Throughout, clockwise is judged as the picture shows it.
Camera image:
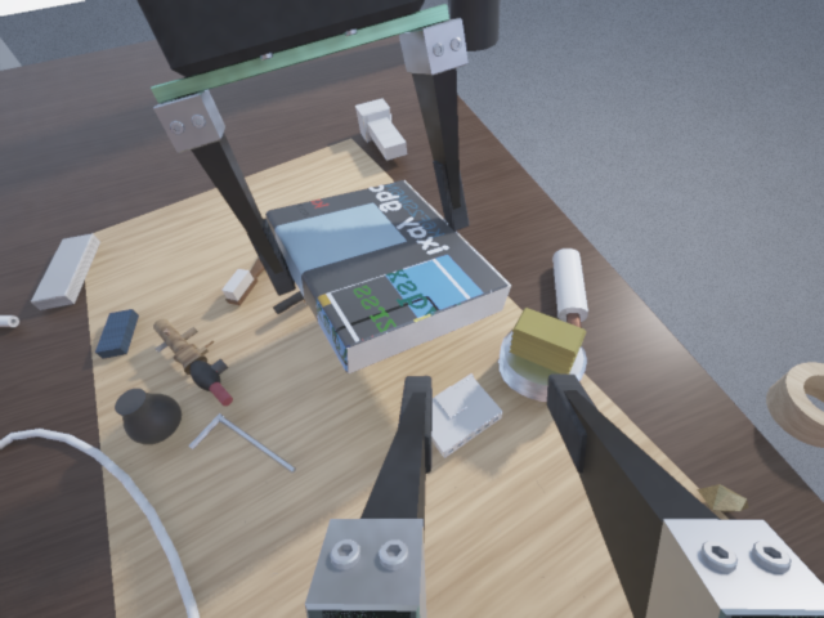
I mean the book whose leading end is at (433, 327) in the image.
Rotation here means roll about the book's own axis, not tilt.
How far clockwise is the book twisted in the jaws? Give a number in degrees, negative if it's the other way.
13

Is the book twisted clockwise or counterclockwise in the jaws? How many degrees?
Clockwise, 13 degrees
